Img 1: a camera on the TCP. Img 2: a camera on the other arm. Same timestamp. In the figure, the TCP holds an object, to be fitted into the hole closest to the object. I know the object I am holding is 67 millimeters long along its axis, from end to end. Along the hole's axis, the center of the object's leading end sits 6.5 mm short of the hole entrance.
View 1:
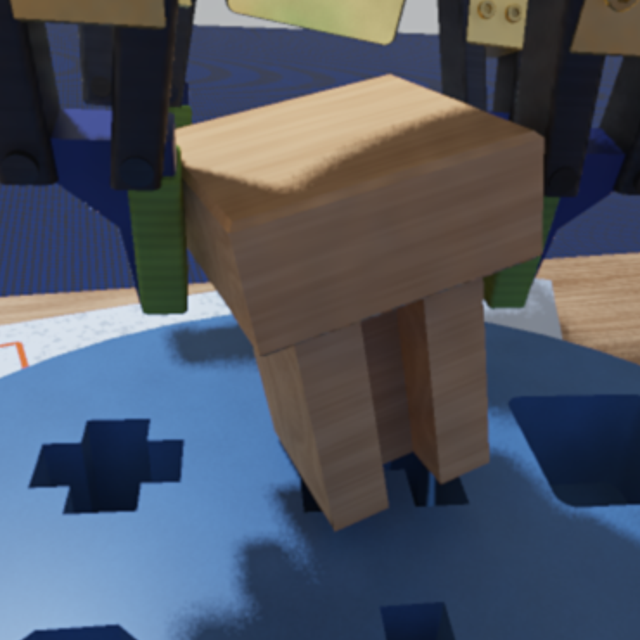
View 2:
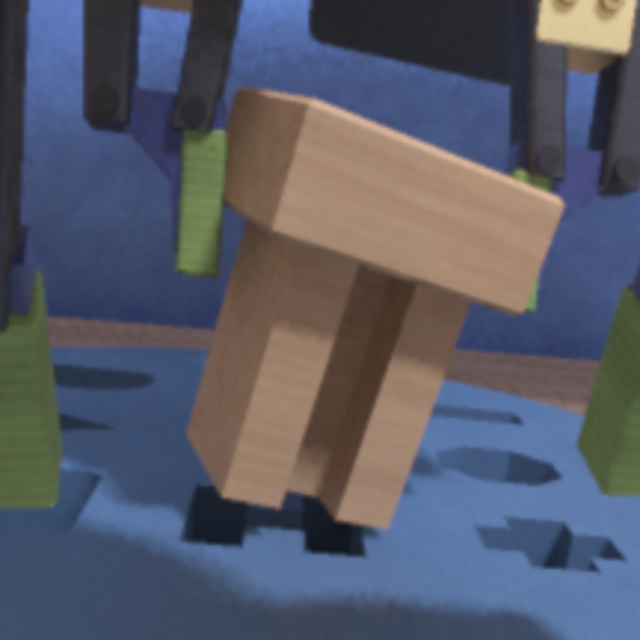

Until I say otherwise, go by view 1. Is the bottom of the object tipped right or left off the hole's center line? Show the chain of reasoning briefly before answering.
Bottom at (376, 445)
50 mm back along its center line: (342, 231)
If it were straight, that would be at (402, 225)
The difference has a component of 58.7 px left
At about 5.74 px/mm, that's 58.7 / 5.74 = 10.2 mm
Its top leans asin(10.2 / 50) = 12° that way, so its bottom points right
Final answer: right
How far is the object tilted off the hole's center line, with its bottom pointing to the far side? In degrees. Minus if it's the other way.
3
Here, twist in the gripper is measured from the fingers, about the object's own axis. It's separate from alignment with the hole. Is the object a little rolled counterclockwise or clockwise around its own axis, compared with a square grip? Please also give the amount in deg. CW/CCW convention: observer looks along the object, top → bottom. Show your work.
Across its bottom, its midline runs from (302, 477) to (446, 416)
Square in the fingers, that would run from (297, 463) to (454, 428)
So it's rolled about 15° counterclockwise
Final answer: 15° counterclockwise
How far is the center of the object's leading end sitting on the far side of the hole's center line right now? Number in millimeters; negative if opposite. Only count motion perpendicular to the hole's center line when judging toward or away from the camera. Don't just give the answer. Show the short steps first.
View 1: bottom at (376, 445), hole at (374, 453)
View 2: bottom at (283, 480), hole at (275, 518)
Let g be the gap along the axis, d the offset away from view 1's camera, and s the offset to the right in view 1
s ≈ 0.2 mm
In view 1 it looks 1.5 mm out along the axis: 0.77 g + 0.64 d = 1.5
In view 2 it looks 7.9 mm out along the axis: 0.94 g - 0.32 d + 0.08 s = 7.9
Solving: g = 6.5 mm, d = -5.5 mm
Final answer: -5.5
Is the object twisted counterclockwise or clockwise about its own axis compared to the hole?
counterclockwise
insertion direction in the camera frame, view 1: [-0.09, 0.83, 0.55]
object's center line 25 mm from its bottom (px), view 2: (321, 362)
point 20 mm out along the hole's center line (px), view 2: (283, 421)
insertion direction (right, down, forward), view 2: [-0.12, 0.92, 0.37]
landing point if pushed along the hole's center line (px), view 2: (281, 510)
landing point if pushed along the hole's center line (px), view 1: (373, 468)
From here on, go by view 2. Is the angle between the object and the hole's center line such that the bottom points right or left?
left
